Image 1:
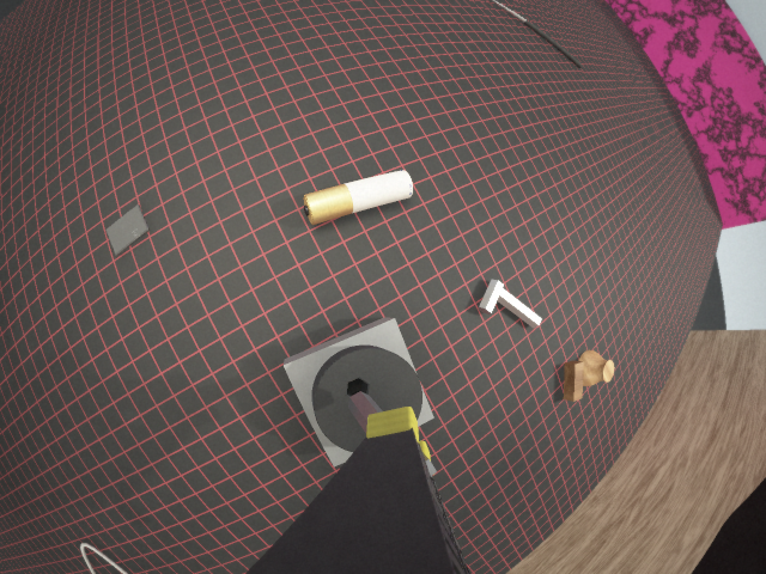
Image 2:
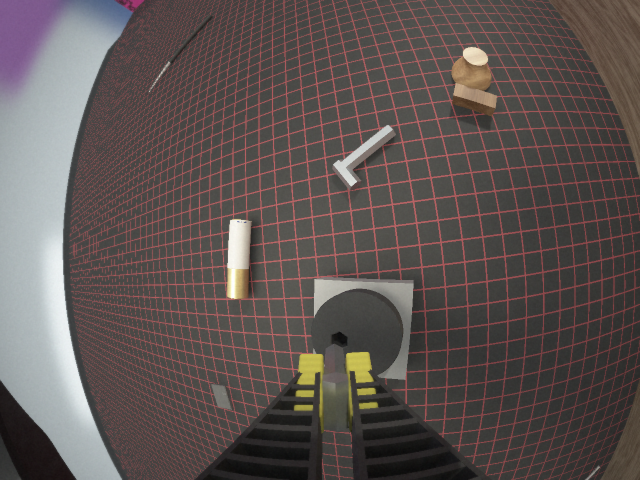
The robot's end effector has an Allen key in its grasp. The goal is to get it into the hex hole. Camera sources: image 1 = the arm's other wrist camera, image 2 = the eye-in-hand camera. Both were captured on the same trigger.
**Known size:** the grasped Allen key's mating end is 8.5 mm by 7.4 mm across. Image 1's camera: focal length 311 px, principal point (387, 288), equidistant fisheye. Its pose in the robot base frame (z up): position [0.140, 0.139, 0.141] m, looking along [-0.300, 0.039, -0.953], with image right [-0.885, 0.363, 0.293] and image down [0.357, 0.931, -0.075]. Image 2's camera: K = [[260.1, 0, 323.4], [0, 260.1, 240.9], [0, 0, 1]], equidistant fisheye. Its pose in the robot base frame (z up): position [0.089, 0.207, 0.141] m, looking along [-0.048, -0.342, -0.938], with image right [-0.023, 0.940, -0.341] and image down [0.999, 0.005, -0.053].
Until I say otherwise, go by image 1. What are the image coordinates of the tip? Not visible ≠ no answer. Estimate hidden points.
(358, 401)
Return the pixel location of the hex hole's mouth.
(357, 389)
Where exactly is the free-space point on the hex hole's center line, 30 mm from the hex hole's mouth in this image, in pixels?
(379, 413)
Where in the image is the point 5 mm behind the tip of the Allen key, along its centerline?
(364, 408)
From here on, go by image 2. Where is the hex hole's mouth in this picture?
(339, 340)
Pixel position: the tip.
(334, 352)
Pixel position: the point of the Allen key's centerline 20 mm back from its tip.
(334, 369)
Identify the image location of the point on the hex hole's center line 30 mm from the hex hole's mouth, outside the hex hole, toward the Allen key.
(315, 365)
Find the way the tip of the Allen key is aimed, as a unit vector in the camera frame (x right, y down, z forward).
[0.03, 0.11, 0.99]
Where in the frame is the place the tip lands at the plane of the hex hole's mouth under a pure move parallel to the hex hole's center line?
(340, 345)
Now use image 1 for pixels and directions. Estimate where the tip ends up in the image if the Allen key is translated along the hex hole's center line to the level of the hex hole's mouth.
(353, 394)
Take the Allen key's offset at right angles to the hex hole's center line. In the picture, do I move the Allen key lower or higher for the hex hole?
Move it higher in the picture.
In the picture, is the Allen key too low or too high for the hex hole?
It's too low in the picture.
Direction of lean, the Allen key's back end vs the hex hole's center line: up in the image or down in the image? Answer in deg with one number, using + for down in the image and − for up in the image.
15
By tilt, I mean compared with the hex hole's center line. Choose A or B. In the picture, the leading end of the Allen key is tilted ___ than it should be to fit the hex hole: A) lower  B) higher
B
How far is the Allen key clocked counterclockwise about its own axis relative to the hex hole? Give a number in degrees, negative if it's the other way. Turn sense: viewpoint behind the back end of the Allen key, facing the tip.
4
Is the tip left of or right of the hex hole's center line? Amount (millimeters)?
1.7 mm left
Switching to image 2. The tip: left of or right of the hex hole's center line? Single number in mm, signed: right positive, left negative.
0.9
